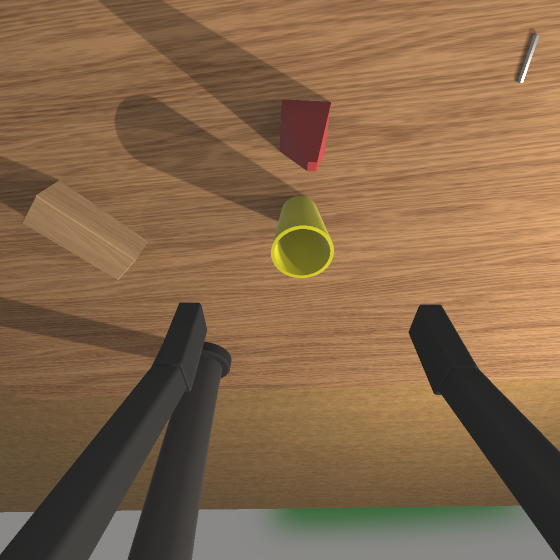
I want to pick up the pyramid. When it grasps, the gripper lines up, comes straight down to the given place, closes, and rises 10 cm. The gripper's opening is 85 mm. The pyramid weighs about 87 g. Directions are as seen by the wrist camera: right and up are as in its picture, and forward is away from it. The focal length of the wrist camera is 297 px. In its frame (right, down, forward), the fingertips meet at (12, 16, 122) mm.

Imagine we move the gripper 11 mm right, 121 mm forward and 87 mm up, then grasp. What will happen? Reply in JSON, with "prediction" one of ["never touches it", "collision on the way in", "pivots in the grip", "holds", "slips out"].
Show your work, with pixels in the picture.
Open fingertips: (256, 192) and (360, 192)
Their height above the table: 91 mm
Way in: clear.
Between the pads: nothing. They close 14 mm to the side of it.
Answer: {"prediction": "never touches it"}

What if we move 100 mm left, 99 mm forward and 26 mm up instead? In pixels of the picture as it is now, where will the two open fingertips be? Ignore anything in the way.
(104, 265) and (218, 266)

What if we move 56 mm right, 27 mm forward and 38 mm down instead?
(329, 386) and (500, 388)

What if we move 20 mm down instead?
(204, 364) and (412, 367)

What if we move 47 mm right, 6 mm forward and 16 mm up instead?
(317, 278) and (516, 279)
